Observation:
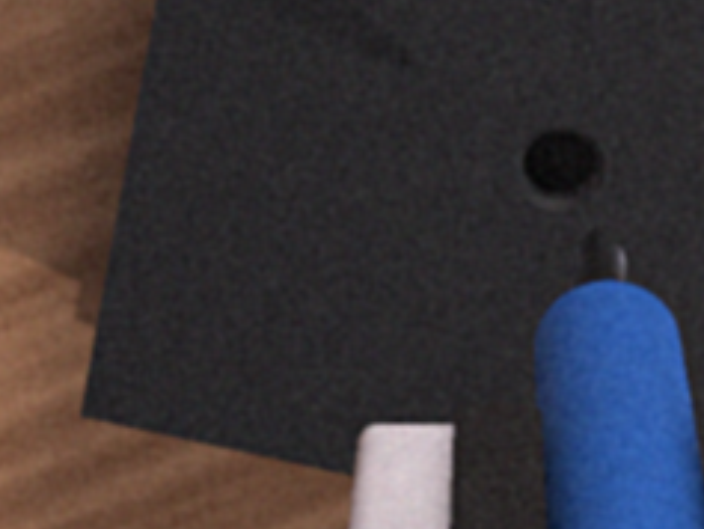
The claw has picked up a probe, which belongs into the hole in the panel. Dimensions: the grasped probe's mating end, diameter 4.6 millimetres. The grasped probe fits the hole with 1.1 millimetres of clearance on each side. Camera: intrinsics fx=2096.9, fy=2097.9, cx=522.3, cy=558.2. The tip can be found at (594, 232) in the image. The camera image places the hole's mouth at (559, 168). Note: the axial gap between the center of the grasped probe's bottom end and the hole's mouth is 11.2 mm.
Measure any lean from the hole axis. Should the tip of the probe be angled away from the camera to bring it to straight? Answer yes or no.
no
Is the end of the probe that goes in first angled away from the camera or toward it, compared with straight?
away
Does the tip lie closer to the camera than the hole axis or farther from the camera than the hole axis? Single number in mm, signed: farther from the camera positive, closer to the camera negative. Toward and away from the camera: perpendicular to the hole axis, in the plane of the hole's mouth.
1.2
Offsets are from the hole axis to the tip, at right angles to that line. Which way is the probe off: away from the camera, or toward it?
away
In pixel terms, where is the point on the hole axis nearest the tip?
(564, 223)
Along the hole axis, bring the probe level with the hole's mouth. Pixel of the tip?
(587, 177)
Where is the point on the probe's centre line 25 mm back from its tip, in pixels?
(608, 360)
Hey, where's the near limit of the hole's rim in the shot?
(555, 134)
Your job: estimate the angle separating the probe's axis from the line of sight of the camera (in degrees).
22.8
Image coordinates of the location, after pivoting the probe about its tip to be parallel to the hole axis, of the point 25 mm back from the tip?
(612, 376)
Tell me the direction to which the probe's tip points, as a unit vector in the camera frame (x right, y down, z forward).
[-0.01, -0.52, 0.85]
